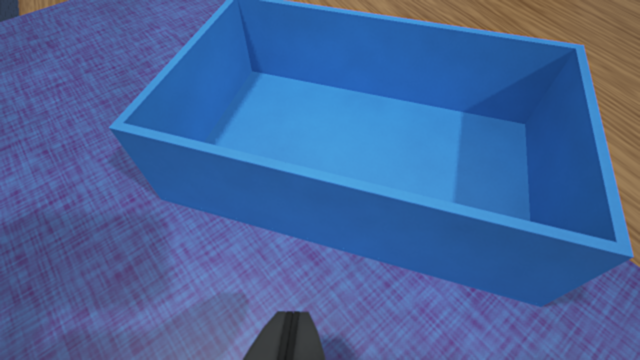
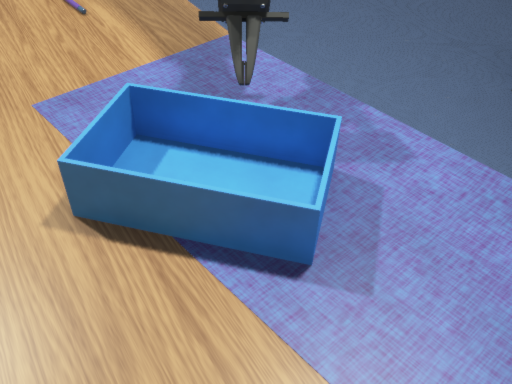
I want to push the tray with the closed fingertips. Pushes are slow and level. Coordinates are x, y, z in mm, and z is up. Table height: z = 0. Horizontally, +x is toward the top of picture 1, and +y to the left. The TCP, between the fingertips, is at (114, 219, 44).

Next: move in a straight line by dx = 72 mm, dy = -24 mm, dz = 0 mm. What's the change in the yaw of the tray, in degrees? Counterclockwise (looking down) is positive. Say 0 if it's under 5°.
0
